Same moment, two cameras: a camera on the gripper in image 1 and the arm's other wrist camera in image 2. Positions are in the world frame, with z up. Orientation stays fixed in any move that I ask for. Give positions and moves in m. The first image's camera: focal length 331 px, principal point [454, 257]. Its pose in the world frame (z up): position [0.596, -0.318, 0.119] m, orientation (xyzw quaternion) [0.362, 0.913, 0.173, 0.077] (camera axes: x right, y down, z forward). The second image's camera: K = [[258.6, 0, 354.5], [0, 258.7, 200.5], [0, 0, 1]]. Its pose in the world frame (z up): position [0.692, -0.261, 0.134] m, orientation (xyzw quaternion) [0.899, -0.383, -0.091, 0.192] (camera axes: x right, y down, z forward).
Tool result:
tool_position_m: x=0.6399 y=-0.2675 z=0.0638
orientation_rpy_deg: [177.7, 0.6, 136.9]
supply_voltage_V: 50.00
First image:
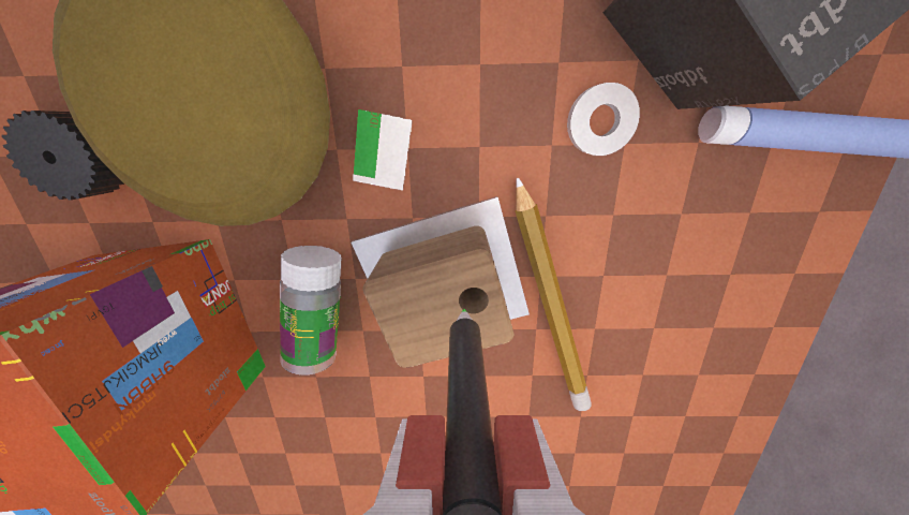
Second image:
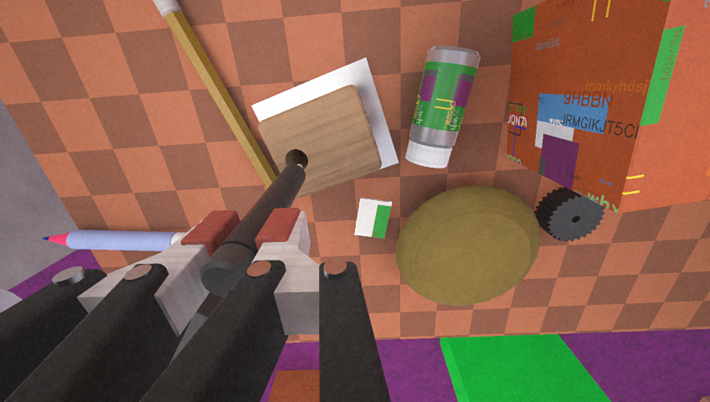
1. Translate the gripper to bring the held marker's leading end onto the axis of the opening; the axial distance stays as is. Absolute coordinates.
x=0.6371 y=-0.2644 z=0.0638
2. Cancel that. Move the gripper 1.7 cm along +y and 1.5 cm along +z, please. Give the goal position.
x=0.6399 y=-0.2505 z=0.0788
